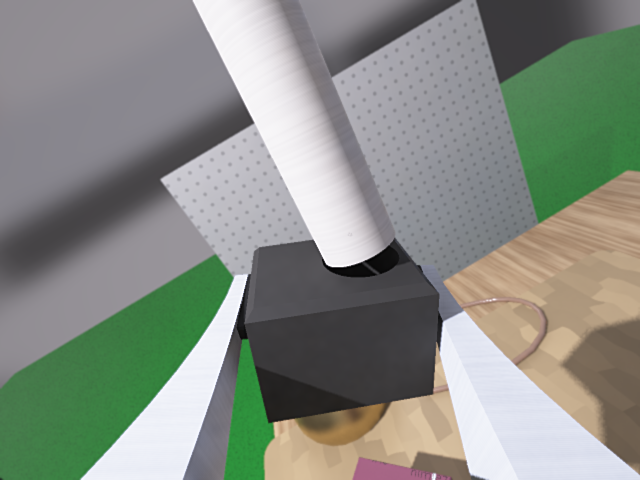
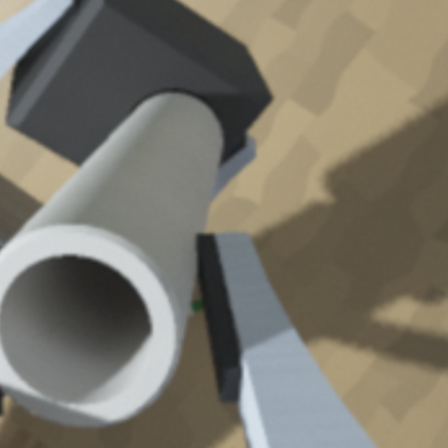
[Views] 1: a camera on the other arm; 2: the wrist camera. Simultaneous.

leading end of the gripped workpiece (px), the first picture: (359,245)
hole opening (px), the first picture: (360,257)
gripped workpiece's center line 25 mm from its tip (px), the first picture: (319,159)
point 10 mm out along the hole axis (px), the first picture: (358,223)
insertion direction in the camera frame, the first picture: [0.10, 0.90, 0.42]
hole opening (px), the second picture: (171,133)
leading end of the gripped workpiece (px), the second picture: (173,141)
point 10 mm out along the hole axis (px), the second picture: (177,155)
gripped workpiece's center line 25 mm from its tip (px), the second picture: (160,165)
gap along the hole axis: 3.6 mm
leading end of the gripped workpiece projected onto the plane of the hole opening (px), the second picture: (171,134)
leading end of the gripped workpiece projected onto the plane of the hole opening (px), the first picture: (359,257)
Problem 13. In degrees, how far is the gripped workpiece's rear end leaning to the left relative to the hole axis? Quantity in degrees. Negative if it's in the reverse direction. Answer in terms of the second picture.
+7
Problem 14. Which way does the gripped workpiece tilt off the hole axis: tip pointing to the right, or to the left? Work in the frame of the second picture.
right
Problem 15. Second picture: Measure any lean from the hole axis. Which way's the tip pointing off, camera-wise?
Away from the camera.
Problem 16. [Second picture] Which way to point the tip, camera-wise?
Toward the camera.
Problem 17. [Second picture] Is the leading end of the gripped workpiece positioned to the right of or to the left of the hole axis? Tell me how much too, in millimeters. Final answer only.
left, 0.1 mm
